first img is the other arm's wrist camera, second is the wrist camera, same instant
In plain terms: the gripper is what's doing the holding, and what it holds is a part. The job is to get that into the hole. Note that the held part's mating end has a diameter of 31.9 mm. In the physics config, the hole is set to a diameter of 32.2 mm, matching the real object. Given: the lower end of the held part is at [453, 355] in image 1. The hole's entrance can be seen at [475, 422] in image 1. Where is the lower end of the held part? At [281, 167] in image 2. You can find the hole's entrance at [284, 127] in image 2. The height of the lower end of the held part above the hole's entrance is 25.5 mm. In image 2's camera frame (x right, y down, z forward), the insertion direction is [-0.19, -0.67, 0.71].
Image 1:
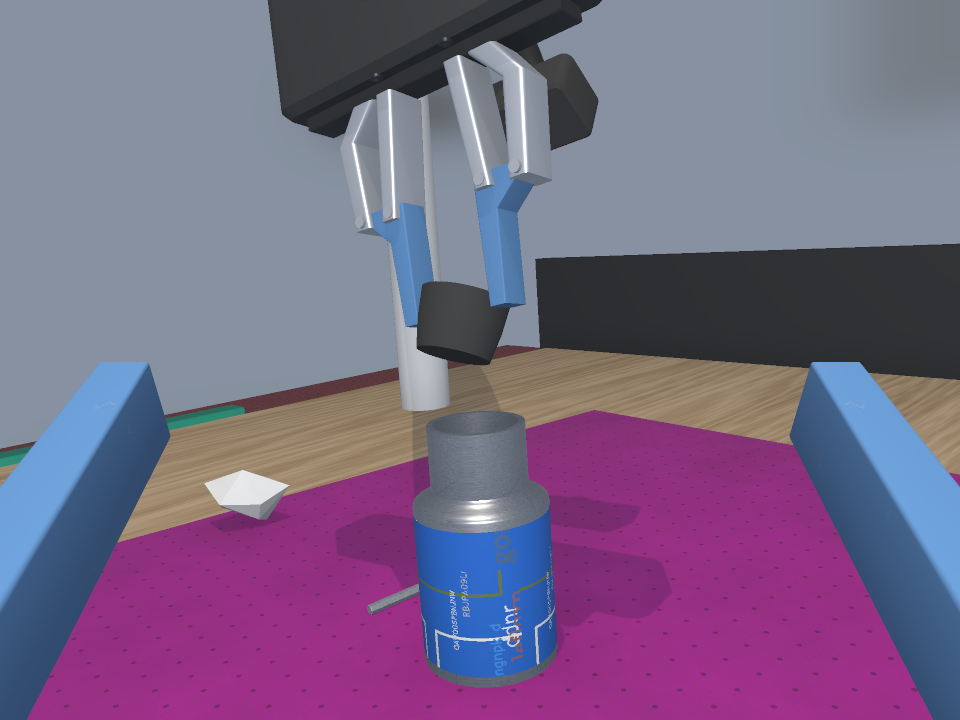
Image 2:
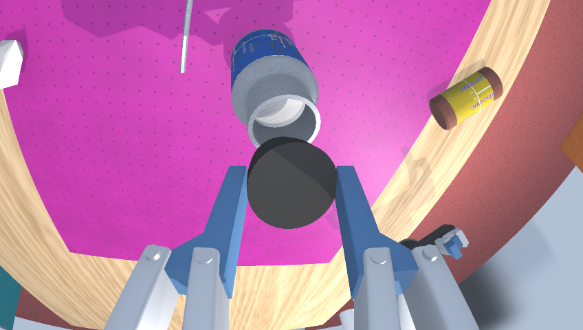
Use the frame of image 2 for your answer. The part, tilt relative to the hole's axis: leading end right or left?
Left

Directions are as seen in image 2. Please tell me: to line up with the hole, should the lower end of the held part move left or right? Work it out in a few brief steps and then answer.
Leading end at [281, 167], hole at [284, 127]
Gap along the axis ≈ 25.5 mm
Pushed straight in, it lands at [273, 133]
Its miss has a component of 12.5 px left
Scale that way ≈ 2.01 px/mm
Offset = 12.5 / 2.01 = 6.2 mm
Answer: Right

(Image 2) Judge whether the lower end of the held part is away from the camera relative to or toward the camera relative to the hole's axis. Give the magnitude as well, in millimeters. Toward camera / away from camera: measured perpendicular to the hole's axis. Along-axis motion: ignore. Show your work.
Image 2: leading end at [281, 167], hole at [284, 127]
Image 1: leading end at [453, 355], hole at [475, 422]
Let g be the gap along the axis, d the offset away from image 2's camera, and s the offset to the right in image 2
s ≈ -6.2 mm
In image 2 it looks 16.4 mm out along the axis: 0.6 g + 0.8 d + 0.03 s = 16.4
In image 1 it looks 25.0 mm out along the axis: 0.97 g - 0.21 d - 0.1 s = 25.0
Solving: g = 25.5 mm, d = 1.6 mm
Answer: Away, 1.6 mm

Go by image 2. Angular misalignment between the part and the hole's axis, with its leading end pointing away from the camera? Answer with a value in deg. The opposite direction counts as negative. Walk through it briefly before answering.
If it were straight, the part would be seen about 45° from end-on
It's seen about 22° from end-on
Its tail end leans 45 - 22 = 23° toward the camera, so its leading end points away from the camera
Answer: +23
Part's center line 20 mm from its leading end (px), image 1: [464, 303]
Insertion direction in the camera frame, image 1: [0.07, 0.99, 0.16]
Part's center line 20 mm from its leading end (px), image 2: [292, 185]
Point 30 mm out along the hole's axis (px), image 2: [297, 168]
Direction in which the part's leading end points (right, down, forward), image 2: [-0.22, -0.31, 0.92]
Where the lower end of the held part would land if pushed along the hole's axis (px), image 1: [458, 423]
